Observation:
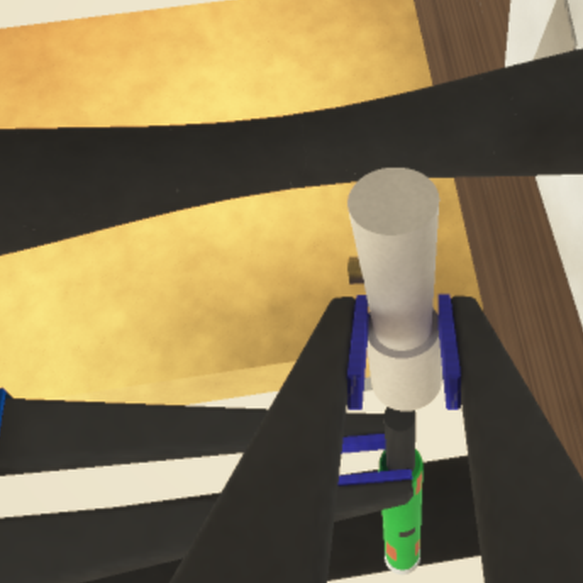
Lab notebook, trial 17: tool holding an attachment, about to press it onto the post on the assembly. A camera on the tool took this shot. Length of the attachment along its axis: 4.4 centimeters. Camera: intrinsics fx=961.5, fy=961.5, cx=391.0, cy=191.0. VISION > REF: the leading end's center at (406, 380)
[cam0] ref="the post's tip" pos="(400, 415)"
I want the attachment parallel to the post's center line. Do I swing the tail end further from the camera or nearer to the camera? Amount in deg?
nearer, 9 degrees
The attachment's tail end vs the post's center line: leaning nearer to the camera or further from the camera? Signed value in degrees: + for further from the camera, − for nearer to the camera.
9
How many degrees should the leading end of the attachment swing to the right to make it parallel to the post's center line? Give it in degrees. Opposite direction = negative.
-2
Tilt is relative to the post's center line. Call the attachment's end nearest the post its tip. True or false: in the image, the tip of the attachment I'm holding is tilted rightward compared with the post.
True
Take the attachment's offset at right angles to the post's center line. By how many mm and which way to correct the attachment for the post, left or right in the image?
1.2 mm left
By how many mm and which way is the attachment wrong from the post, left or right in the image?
1.2 mm right
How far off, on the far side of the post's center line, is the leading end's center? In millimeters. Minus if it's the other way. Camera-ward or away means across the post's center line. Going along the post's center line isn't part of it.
-3.9
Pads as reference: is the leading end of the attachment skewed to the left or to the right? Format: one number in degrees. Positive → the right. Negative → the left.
2
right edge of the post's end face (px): (416, 415)
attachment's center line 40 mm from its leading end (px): (394, 221)
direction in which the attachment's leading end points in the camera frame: [0.05, 0.68, 0.73]
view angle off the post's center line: 21 degrees
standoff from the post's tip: 25.3 mm
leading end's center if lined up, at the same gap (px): (399, 359)
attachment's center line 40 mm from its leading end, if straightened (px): (406, 257)
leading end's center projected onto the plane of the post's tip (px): (406, 435)
